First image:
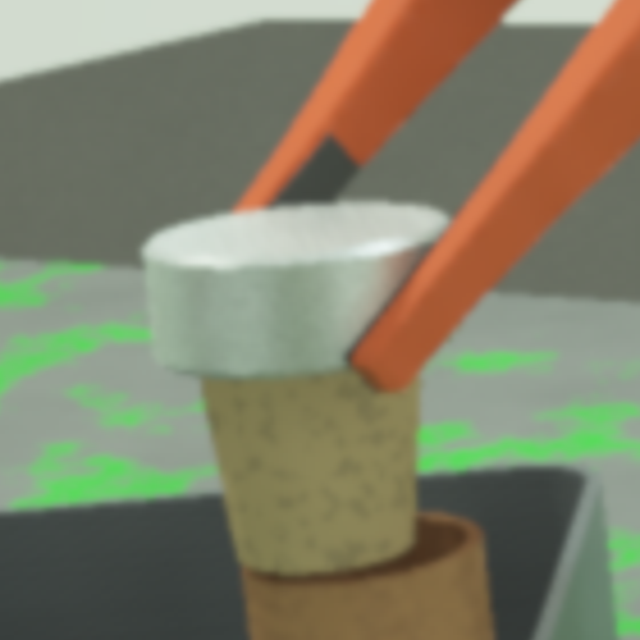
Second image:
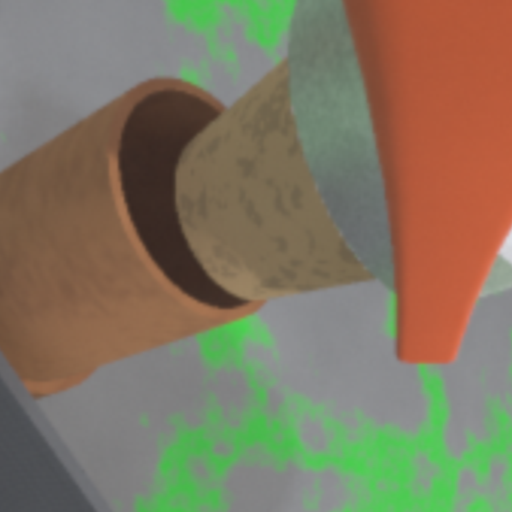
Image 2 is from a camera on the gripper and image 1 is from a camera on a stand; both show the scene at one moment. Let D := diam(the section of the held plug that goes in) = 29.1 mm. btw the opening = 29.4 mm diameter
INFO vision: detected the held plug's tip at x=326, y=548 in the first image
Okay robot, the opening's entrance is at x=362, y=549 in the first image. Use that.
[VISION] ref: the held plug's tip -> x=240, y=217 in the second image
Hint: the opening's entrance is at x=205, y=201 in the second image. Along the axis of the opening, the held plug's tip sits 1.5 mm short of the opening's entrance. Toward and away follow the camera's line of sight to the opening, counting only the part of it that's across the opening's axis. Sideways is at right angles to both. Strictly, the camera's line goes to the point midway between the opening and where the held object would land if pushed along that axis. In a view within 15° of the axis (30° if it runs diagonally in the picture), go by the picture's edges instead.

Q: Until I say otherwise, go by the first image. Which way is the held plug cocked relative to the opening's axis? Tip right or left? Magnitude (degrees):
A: left, 2°

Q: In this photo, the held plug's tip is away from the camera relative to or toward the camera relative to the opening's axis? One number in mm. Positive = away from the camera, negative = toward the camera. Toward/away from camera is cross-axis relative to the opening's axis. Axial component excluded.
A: -2.5

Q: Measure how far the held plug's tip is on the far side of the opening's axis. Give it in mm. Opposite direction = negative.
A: -2.5

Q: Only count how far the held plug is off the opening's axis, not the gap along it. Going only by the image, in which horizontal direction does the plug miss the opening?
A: Leftward

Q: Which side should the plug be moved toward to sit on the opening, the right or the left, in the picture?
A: right

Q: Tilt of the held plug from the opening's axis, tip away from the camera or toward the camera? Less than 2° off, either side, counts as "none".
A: none
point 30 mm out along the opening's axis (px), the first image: x=337, y=339
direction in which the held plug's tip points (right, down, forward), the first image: [0.04, 0.99, 0.16]
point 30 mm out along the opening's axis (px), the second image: x=380, y=120
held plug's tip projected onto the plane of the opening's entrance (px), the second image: x=233, y=220
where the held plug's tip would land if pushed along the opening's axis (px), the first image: x=327, y=559
